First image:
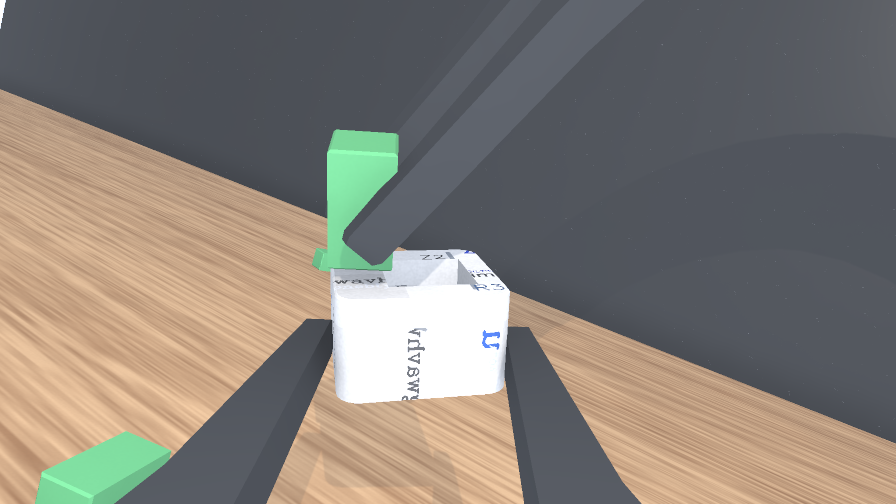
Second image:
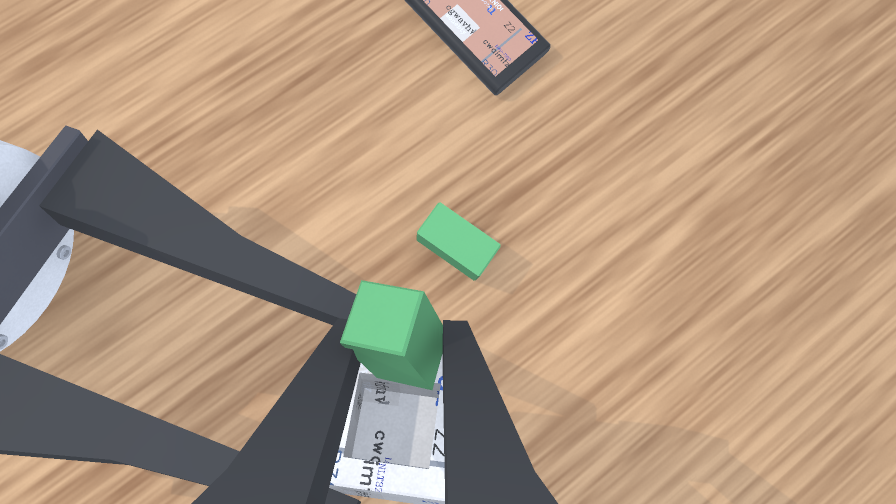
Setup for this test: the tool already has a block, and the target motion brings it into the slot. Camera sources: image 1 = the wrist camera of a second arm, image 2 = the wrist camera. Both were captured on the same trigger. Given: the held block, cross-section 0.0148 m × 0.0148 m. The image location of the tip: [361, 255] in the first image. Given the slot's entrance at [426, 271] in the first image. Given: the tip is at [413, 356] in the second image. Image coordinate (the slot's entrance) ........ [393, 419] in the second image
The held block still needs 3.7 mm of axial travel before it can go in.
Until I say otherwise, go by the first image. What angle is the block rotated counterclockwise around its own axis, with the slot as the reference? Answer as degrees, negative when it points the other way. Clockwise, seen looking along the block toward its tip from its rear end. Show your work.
Across its tip, its midline runs from [333, 254] to [389, 257]
Matched to the slot, that would run from [333, 256] to [389, 255]
So it's rolled about 8° clockwise
So: -8
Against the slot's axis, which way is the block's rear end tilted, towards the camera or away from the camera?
towards
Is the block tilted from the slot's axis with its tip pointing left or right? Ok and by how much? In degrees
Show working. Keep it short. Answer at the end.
Tip at [361, 255]
20 mm back along its center line: [363, 178]
If it were straight, that would be at [361, 173]
The difference has a component of 3.2 px right
At about 4.39 px/mm, that's 3.2 / 4.39 = 0.7 mm
Its rear end leans asin(0.7 / 20) = 2° that way, so its tip points left
So: 2° left
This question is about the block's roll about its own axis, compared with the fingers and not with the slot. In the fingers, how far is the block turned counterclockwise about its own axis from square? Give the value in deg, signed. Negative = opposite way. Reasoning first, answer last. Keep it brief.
Across its tip, its midline runs from [333, 254] to [389, 257]
Square in the fingers, that would run from [333, 258] to [388, 253]
So it's rolled about 15° clockwise
So: -15
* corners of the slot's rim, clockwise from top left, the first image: [378, 260], [458, 258], [478, 283], [388, 287]
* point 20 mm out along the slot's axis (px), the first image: [428, 190]
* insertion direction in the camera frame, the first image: [-0.03, 0.96, 0.27]
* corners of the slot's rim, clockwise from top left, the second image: [359, 372], [440, 383], [429, 469], [343, 457]
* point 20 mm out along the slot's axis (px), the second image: [389, 401]
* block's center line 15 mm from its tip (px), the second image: [397, 337]
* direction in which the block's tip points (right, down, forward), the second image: [0.19, 0.45, 0.88]
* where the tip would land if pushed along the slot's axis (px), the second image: [413, 360]
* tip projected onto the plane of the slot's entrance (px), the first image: [361, 270]
